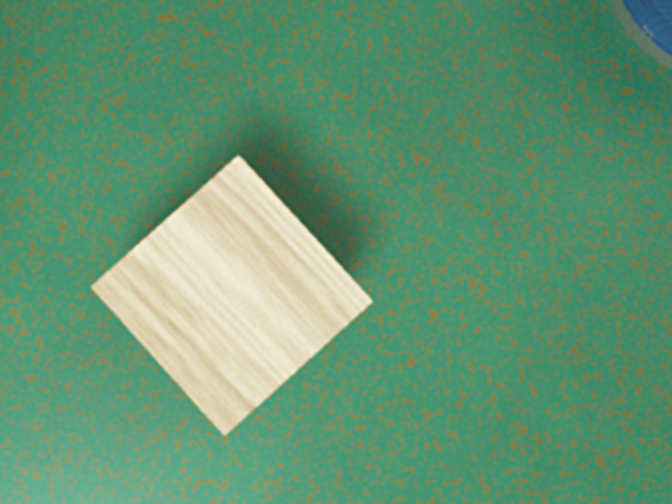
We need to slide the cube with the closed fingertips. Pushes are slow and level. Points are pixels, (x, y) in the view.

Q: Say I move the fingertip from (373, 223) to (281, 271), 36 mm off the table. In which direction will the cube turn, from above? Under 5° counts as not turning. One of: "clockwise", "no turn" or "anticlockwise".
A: no turn
